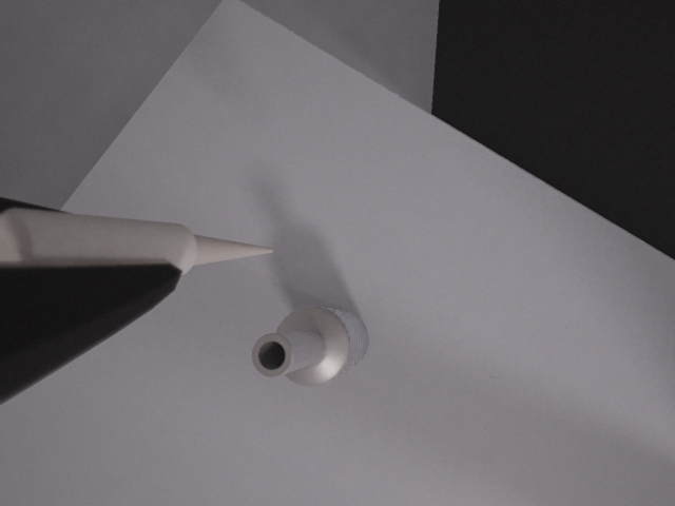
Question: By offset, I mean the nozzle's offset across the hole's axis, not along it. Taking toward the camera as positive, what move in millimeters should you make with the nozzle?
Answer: 4.0 mm

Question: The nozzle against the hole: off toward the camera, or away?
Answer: away

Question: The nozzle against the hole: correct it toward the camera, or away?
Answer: toward the camera

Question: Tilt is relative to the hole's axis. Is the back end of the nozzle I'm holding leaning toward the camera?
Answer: No.

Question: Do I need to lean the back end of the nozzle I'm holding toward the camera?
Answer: Yes.

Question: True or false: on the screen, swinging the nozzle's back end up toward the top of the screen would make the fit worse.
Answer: False

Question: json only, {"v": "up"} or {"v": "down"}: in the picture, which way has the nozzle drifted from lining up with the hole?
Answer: {"v": "up"}

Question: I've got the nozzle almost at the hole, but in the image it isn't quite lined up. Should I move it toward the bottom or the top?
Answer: bottom

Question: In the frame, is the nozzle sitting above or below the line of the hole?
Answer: Above
